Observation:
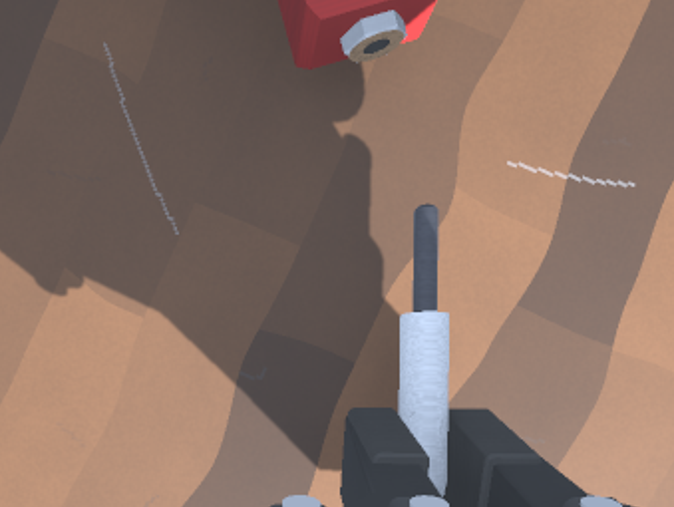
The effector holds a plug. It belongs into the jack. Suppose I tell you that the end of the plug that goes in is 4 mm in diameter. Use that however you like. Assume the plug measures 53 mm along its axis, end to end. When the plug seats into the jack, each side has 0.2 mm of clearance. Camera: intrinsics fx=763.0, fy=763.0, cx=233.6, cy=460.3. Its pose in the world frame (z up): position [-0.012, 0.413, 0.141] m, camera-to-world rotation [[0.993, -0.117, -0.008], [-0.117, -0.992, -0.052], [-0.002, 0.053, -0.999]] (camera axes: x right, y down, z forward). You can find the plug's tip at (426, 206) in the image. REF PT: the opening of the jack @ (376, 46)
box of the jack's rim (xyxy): [362, 38, 389, 54]
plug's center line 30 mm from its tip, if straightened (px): (472, 380)
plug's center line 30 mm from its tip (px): (423, 386)
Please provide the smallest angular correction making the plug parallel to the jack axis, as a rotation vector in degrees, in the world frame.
[1, 0, 16]
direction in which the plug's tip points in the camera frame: [0.01, -1.00, -0.04]
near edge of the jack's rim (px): (374, 41)
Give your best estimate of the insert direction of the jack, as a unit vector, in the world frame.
[-0.16, 0.99, 0.00]
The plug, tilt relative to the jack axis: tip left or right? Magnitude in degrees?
right, 15.0°
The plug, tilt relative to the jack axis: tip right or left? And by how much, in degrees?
right, 15.0°
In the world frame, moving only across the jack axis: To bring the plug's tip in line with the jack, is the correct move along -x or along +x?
-x
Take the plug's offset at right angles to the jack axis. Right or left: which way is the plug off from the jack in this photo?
It's off to the right.
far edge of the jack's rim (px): (377, 51)
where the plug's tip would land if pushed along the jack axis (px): (384, 46)
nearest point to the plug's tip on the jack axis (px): (418, 207)
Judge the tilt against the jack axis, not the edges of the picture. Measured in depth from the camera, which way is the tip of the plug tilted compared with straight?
Away from the camera
